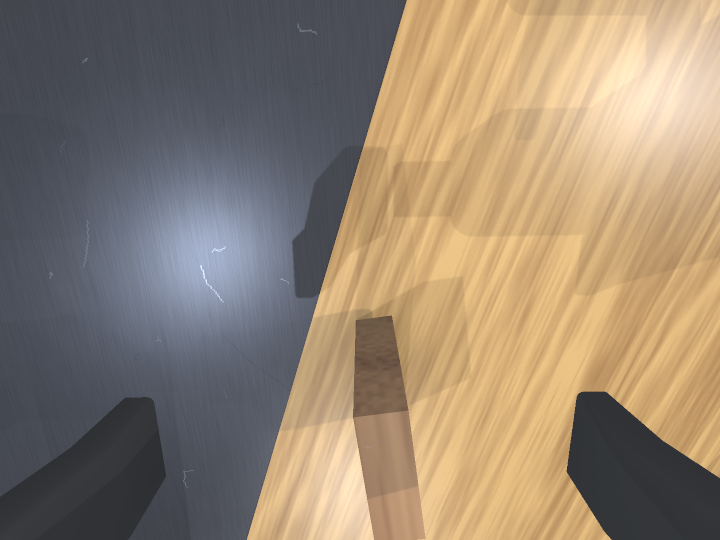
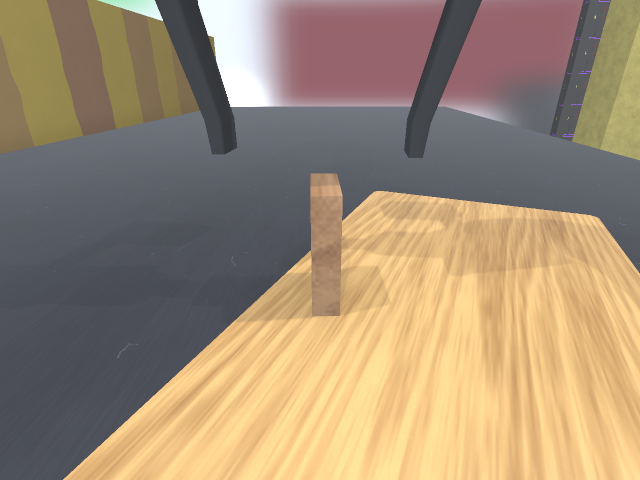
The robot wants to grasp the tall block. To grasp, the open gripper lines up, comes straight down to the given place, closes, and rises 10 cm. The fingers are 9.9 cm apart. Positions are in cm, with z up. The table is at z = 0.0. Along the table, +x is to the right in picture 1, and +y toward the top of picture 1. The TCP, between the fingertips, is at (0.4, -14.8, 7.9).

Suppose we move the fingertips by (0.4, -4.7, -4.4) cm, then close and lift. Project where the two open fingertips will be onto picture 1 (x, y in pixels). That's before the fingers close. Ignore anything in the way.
(239, 471) and (512, 468)

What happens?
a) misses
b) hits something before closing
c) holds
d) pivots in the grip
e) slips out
c

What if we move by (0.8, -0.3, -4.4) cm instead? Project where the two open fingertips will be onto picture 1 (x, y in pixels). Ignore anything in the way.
(240, 363) and (536, 359)

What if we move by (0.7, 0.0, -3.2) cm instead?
(228, 373) and (548, 369)

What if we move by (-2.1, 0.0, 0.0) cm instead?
(75, 439) and (485, 434)

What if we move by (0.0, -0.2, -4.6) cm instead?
(218, 358) and (509, 354)

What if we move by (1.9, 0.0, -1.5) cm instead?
(254, 404) and (617, 399)
